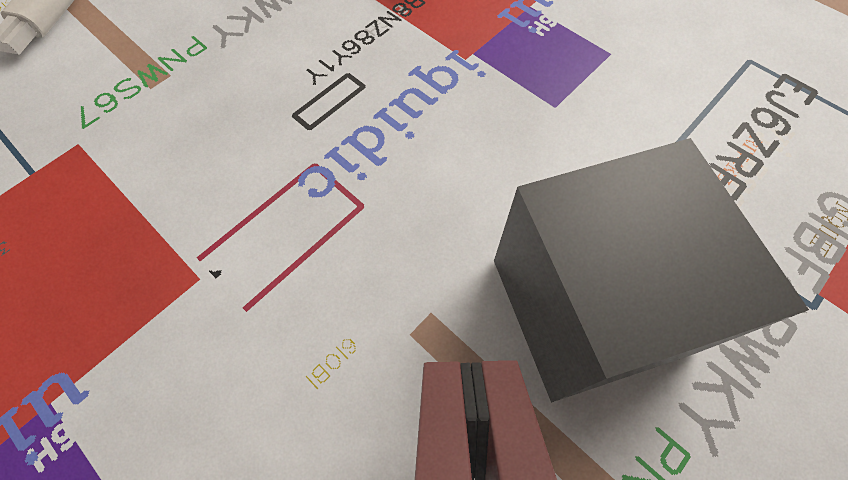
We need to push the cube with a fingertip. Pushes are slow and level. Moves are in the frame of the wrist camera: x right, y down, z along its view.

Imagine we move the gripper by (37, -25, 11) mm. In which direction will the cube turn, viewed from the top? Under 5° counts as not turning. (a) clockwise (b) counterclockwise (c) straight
c
